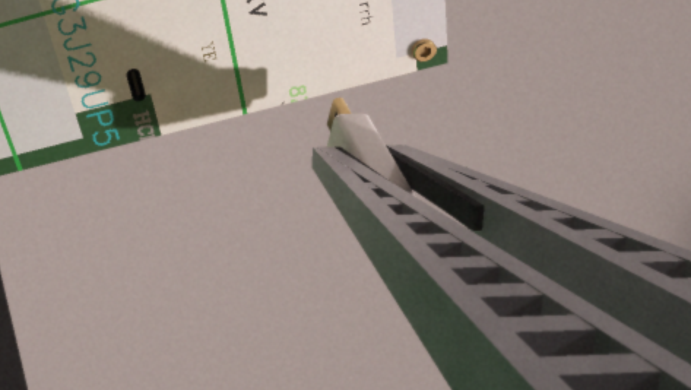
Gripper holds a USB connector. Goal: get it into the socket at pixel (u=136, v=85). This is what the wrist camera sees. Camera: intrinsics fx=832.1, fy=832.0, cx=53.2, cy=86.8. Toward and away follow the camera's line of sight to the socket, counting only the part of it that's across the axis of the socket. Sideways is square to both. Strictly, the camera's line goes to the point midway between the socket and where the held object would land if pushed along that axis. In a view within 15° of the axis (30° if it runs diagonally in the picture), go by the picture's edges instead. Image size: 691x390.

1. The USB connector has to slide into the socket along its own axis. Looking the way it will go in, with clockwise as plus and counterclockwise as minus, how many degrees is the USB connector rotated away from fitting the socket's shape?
+16°
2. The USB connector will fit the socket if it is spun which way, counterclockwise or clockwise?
counterclockwise
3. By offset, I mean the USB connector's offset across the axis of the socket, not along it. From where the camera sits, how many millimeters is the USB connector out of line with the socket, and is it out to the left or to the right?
38 mm, to the right
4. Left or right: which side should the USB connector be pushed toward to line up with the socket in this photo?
left
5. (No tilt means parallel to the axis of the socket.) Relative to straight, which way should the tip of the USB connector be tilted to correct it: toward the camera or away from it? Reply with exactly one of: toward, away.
away
